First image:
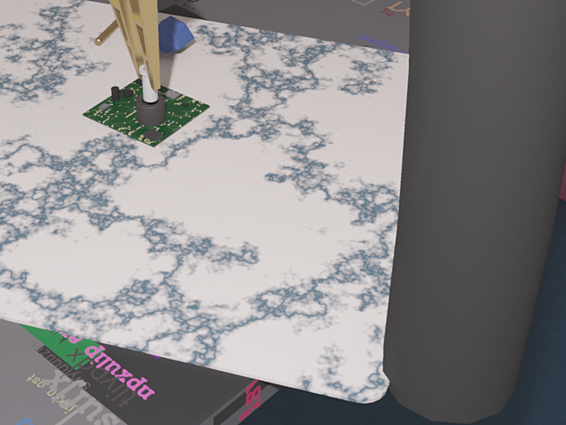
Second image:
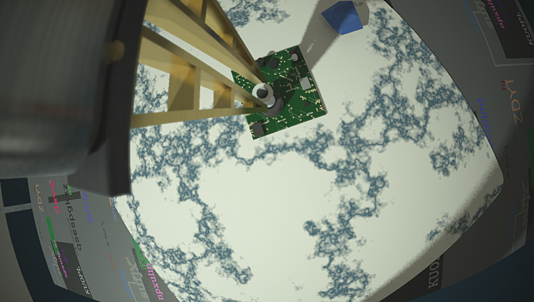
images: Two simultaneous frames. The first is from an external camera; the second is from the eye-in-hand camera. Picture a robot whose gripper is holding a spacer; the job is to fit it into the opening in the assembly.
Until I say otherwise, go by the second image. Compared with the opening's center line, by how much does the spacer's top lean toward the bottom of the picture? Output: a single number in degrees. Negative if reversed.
0
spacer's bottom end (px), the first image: [150, 98]
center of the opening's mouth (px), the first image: [150, 100]
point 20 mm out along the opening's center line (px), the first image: [148, 73]
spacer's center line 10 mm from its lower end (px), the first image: [149, 85]
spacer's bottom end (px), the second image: [268, 100]
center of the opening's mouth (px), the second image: [268, 101]
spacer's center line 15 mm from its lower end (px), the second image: [264, 95]
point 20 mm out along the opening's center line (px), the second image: [262, 94]
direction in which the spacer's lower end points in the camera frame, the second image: [0.17, 0.01, 0.98]
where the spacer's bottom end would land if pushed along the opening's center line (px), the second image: [268, 101]
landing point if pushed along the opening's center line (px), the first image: [150, 99]
